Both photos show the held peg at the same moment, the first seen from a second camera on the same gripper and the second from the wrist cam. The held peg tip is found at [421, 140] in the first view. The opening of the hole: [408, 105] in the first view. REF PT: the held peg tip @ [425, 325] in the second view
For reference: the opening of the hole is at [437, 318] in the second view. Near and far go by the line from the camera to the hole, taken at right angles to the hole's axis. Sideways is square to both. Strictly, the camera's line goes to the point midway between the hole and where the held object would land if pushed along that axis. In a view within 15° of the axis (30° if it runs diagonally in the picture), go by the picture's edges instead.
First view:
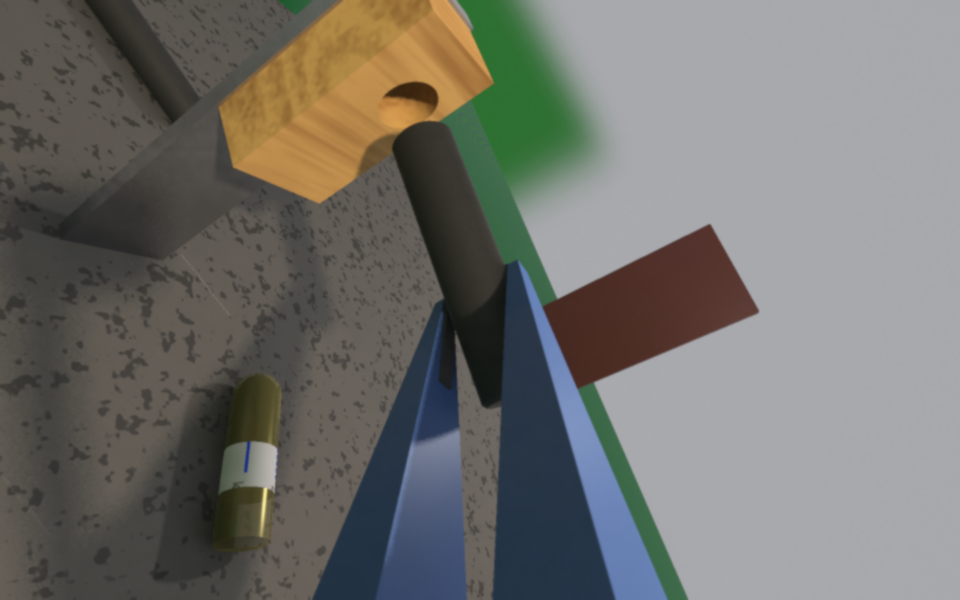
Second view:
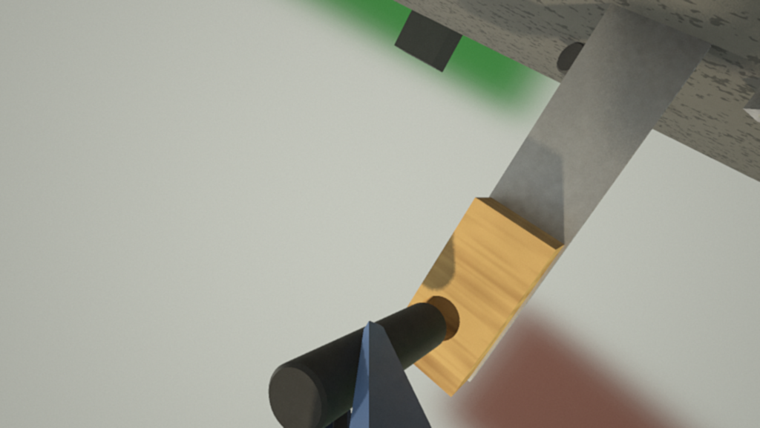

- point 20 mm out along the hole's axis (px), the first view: [425, 149]
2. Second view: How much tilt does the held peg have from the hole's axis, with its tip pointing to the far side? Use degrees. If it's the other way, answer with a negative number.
0
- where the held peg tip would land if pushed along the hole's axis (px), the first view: [408, 106]
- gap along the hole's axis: 1.6 cm
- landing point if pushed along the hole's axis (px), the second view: [437, 318]
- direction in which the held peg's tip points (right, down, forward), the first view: [-0.33, -0.89, 0.30]
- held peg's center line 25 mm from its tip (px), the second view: [402, 338]
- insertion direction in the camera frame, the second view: [0.48, -0.04, 0.87]
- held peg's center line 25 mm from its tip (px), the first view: [443, 197]
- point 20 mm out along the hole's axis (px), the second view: [421, 327]
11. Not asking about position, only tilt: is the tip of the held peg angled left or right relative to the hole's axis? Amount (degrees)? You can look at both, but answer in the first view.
0°
